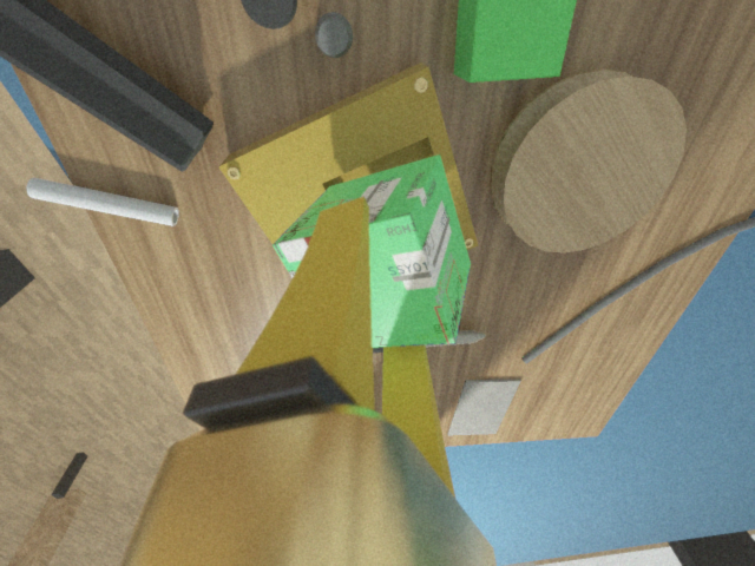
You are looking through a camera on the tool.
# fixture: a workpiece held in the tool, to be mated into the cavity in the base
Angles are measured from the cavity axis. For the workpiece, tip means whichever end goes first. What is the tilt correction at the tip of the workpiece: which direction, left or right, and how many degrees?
Left, 21°
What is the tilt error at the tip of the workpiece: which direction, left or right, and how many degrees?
Right, 21°
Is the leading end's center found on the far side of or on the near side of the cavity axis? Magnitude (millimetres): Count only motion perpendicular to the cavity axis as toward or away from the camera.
0.2 mm to the near side
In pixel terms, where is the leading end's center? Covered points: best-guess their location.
(400, 224)
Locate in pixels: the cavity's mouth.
(394, 209)
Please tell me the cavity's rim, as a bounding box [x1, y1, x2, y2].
[321, 136, 458, 268]
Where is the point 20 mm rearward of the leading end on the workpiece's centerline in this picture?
(390, 245)
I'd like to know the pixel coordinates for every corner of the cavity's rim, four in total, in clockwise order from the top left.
(321, 183), (428, 136), (458, 232), (366, 268)
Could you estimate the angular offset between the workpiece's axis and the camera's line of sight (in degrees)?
32
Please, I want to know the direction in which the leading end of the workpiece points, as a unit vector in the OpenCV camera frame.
[0.30, -0.60, 0.74]
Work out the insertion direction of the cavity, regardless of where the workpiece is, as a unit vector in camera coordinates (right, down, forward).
[-0.07, -0.59, 0.80]
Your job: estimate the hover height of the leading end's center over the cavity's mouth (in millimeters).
19.8
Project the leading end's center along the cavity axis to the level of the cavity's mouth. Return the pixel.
(396, 208)
